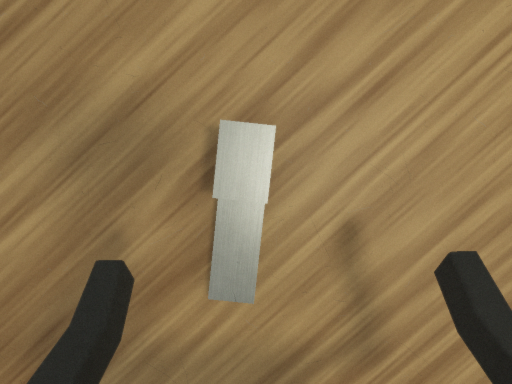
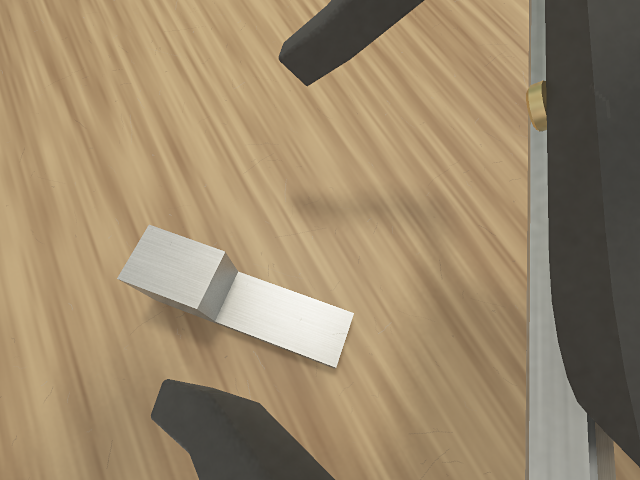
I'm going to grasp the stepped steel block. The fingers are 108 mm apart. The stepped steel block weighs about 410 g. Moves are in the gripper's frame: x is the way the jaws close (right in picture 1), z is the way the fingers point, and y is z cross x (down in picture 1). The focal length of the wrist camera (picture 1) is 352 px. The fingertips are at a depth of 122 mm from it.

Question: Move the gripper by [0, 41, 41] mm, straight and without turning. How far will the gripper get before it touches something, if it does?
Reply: All the way

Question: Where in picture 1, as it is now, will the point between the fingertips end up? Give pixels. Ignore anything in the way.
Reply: [275, 234]

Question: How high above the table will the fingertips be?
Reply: 24 mm

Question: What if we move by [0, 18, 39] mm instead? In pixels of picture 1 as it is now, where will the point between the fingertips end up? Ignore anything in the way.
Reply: [277, 211]

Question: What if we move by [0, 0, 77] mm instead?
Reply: [273, 126]

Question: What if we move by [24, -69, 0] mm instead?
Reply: [424, 91]

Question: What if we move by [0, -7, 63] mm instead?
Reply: [275, 134]

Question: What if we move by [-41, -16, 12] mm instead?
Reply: [164, 214]

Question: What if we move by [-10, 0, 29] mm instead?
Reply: [254, 202]
